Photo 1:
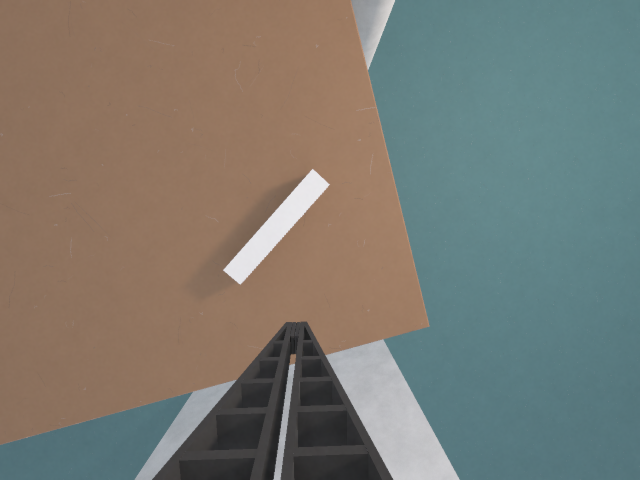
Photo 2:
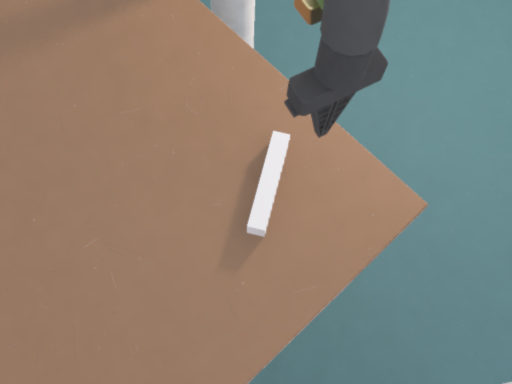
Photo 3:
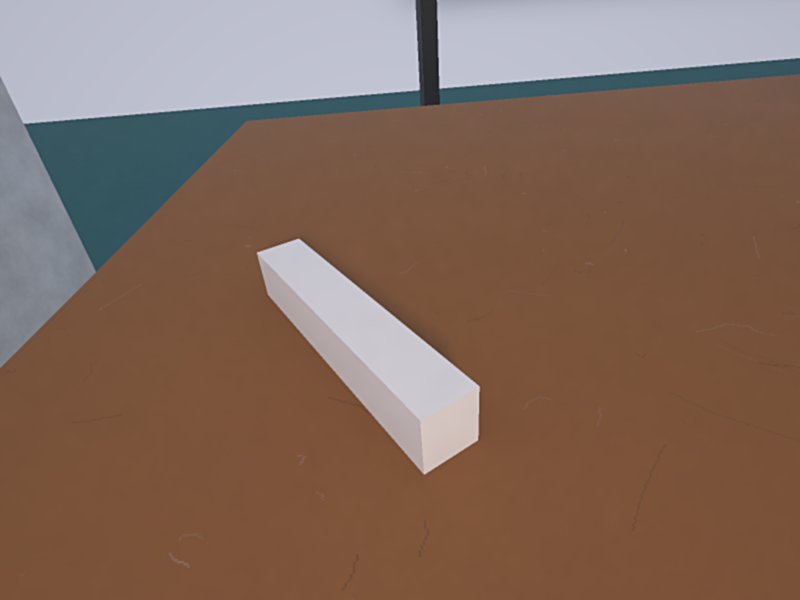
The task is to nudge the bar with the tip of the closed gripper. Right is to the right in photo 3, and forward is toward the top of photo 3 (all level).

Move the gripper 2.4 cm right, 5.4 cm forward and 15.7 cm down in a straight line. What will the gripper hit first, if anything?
Nothing
